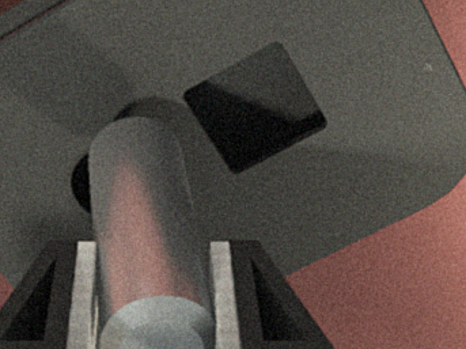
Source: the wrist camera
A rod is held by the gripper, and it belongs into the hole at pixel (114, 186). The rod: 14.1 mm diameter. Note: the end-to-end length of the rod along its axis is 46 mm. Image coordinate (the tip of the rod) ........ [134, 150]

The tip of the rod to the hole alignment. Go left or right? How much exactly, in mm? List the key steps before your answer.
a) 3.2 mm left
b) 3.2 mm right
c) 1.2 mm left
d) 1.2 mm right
Tip at [134, 150], hole at [114, 186]
Gap along the axis ≈ 6.9 mm
Pushed straight in, it lands at [133, 129]
Its miss has a component of 20.1 px right
Scale that way ≈ 6.24 px/mm
Offset = 20.1 / 6.24 = 3.2 mm
So: a
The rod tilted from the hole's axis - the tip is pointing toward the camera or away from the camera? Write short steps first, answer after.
Tip at [134, 150]
30 mm back along its center line: [150, 270]
If it were straight, that would be at [138, 263]
The difference has a component of 7.3 px away from the camera
At about 6.38 px/mm, that's 7.3 / 6.38 = 1.1 mm
Its back end leans asin(1.1 / 30) = 2° that way, so its tip points toward the camera
So: toward
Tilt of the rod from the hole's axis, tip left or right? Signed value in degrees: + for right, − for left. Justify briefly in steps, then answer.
Tip at [134, 150]
30 mm back along its center line: [150, 270]
If it were straight, that would be at [138, 263]
The difference has a component of 11.8 px right
At about 7.78 px/mm, that's 11.8 / 7.78 = 1.5 mm
Its back end leans asin(1.5 / 30) = 3° that way, so its tip points left
So: -3
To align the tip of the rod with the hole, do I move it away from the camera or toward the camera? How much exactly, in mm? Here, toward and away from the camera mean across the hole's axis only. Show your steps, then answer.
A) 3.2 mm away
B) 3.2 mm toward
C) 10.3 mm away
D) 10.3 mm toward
Tip at [134, 150], hole at [114, 186]
Gap along the axis ≈ 6.9 mm
Pushed straight in, it lands at [133, 129]
Its miss has a component of 55.9 px toward the camera
Scale that way ≈ 5.45 px/mm
Offset = 55.9 / 5.45 = 10.3 mm
So: C
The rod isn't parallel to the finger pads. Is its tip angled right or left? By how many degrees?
left, 5 deg
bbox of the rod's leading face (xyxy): [101, 122, 167, 178]
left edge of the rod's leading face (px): [101, 152]
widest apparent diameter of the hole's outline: 88 px
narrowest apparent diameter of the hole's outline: 75 px
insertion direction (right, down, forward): [-0.03, -0.52, 0.85]
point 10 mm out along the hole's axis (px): [114, 219]
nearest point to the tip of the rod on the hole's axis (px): [114, 208]
